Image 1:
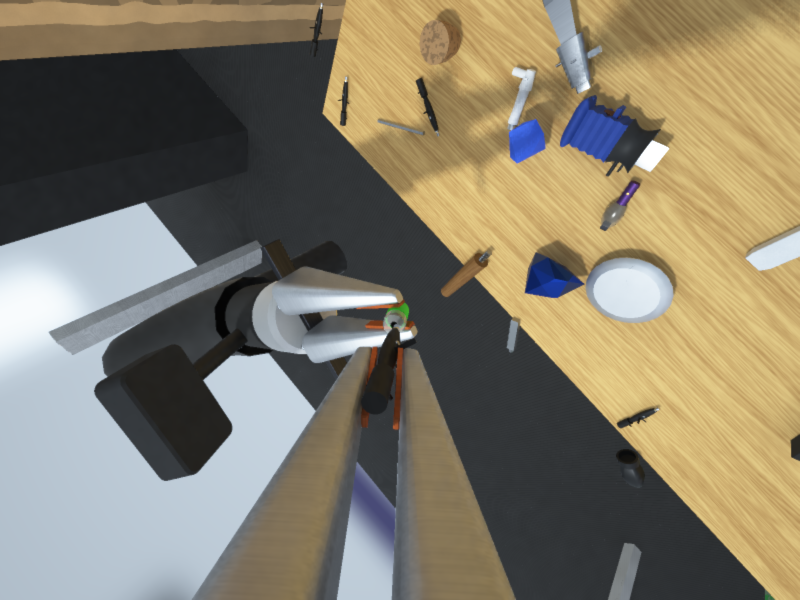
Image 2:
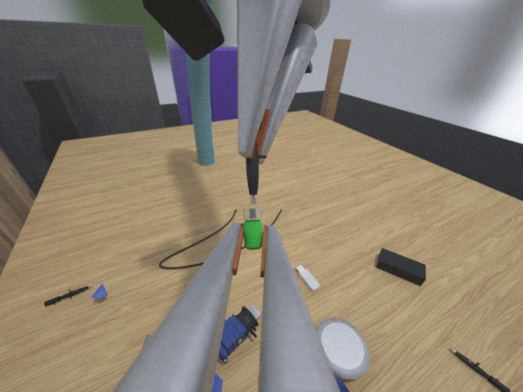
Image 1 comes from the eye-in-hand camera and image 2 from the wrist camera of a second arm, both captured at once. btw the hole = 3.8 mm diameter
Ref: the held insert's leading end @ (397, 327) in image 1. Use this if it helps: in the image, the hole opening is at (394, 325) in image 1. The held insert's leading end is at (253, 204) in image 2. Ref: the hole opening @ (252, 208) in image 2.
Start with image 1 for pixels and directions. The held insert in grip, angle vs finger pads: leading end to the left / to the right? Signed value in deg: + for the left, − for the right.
-5
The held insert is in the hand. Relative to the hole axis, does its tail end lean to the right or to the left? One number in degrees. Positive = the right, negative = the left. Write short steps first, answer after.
Leading end at (397, 327)
50 mm back along its center line: (380, 381)
If it were straight, that would be at (380, 381)
The difference has a component of 0.0 px to the left
At about 2.89 px/mm, that's 0.0 / 2.89 = 0.0 mm
Its tail end leans asin(0.0 / 50) = 0° that way
Final answer: 0
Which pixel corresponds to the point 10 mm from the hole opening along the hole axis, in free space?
(391, 333)
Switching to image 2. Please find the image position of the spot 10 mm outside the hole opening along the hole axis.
(251, 192)
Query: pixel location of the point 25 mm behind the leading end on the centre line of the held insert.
(252, 164)
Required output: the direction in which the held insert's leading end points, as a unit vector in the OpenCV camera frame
[0.04, 1.00, -0.07]
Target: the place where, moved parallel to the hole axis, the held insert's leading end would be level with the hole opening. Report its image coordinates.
(253, 208)
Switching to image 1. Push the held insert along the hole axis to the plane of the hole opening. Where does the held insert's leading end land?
(397, 325)
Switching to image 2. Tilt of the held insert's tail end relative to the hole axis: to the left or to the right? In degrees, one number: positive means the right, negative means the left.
0
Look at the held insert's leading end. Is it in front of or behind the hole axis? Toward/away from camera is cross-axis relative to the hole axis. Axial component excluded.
Behind
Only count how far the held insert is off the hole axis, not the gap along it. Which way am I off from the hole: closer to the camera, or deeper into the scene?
Deeper into the scene.
